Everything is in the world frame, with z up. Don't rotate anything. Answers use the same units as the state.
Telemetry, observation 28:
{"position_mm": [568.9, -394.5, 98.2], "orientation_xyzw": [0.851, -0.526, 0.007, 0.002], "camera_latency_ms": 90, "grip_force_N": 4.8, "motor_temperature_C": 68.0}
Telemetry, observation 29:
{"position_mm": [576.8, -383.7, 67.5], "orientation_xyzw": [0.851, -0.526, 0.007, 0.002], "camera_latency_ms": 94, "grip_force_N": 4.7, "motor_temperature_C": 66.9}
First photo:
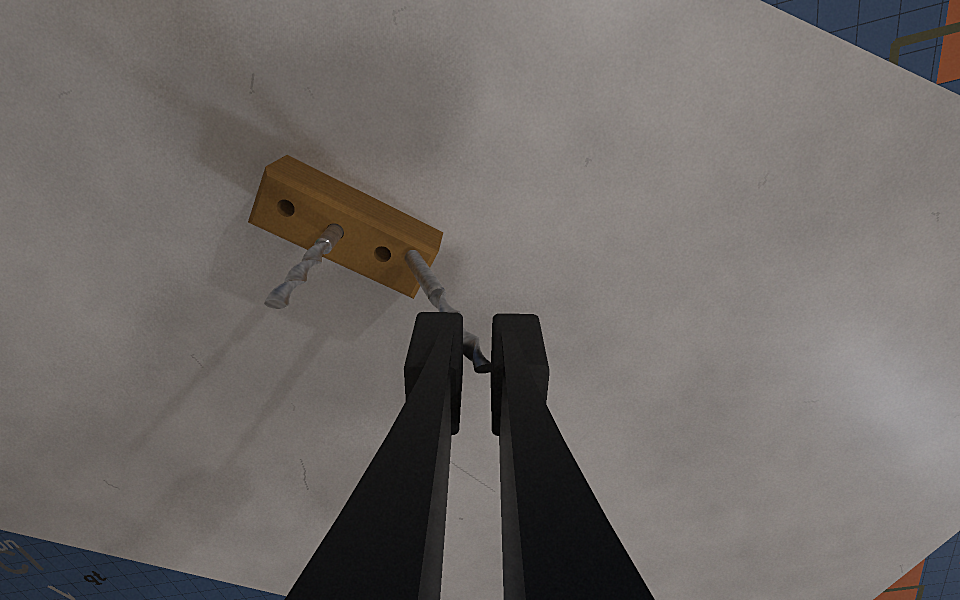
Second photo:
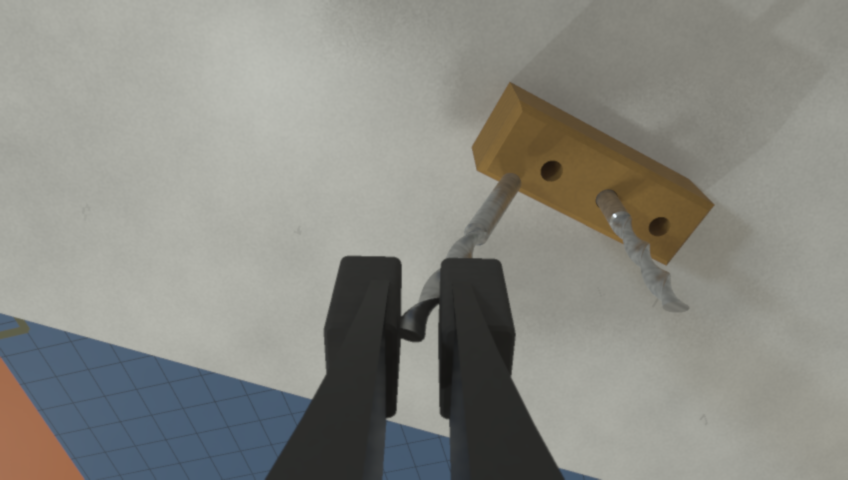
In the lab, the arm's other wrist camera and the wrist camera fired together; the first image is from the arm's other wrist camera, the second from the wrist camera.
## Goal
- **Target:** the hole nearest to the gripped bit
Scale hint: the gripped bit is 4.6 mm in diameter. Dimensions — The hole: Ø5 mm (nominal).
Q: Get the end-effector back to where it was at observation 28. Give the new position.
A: [568.9, -394.5, 98.2]
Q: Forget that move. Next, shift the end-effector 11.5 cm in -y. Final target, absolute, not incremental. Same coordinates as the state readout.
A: [576.8, -498.7, 67.5]
